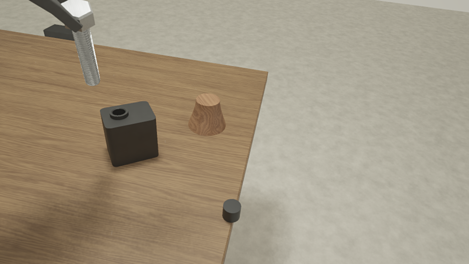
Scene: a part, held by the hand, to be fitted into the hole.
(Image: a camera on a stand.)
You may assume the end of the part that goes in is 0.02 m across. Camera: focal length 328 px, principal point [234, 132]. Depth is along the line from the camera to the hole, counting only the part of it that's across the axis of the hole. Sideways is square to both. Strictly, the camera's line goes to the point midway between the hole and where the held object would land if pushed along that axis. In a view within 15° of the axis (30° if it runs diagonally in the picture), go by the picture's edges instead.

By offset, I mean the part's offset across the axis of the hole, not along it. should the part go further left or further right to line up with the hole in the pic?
further right

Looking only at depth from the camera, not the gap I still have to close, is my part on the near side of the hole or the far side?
It's on the near side.

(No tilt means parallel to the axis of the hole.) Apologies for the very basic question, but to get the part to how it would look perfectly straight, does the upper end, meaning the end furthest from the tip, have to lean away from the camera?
Yes

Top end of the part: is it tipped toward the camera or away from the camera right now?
toward

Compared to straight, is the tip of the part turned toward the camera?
No
